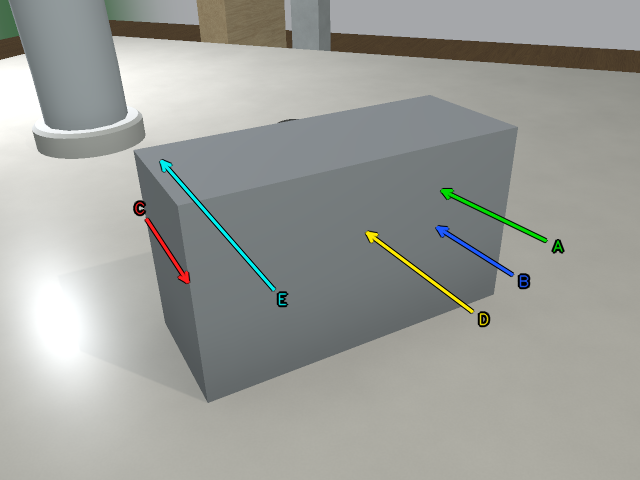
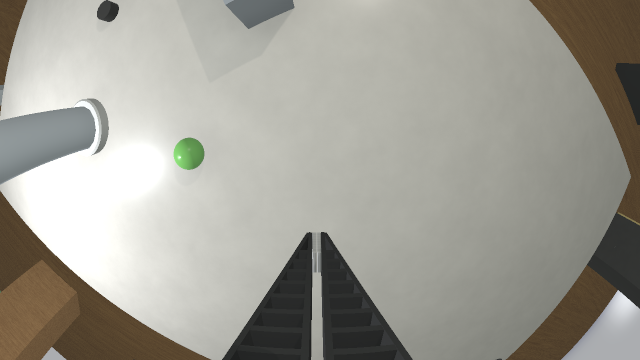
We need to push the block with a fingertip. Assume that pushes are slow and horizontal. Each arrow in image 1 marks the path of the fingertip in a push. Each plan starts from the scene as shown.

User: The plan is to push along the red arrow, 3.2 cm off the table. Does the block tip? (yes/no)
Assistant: no

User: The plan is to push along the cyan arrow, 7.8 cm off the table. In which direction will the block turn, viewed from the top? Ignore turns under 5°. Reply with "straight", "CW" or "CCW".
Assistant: CW
